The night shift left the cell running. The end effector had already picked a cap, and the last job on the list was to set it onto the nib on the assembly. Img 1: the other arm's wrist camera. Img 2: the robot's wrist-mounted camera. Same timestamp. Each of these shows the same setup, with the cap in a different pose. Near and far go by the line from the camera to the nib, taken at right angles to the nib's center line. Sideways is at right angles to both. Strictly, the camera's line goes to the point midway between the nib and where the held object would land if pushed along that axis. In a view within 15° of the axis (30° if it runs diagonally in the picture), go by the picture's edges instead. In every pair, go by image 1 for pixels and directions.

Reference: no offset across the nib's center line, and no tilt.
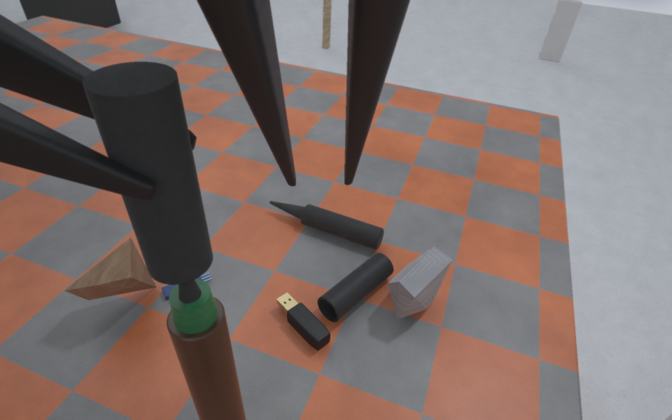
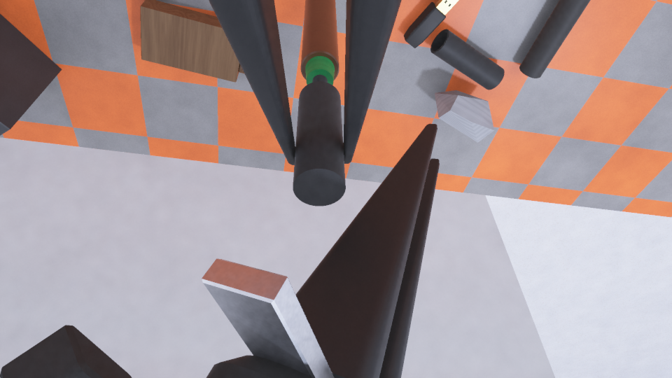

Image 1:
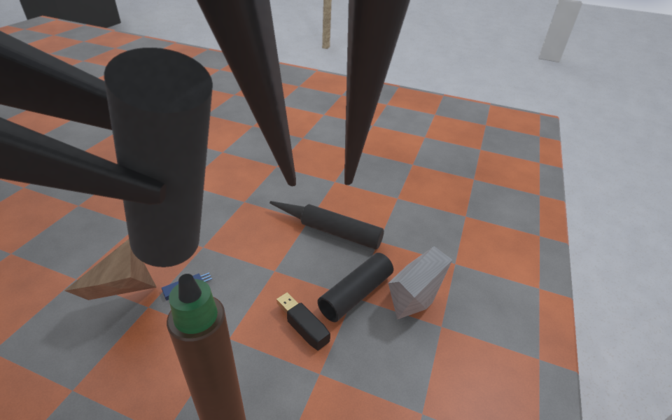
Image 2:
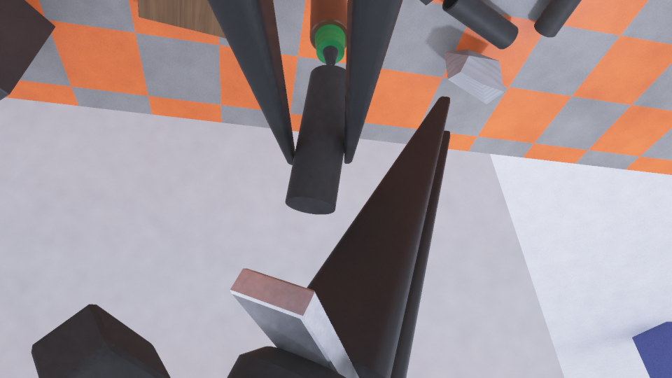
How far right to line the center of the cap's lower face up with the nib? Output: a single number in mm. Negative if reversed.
2
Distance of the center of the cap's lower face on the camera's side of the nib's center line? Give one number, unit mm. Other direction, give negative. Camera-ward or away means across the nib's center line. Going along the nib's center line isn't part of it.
-2
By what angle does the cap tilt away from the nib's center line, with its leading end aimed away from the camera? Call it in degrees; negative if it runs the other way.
18
